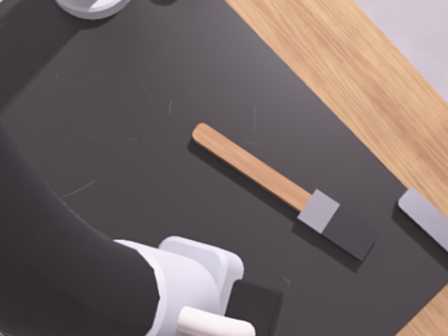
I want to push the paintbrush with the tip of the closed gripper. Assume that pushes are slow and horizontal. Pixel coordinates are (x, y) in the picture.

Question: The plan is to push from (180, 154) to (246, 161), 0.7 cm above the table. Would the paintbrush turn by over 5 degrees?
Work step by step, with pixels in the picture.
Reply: In the picture, it goes mostly right.
The center of mass is at (294, 195).
The push's line passes above the center of mass.
Pushing right, above the center of mass, turns it clockwise.
Answer: Yes
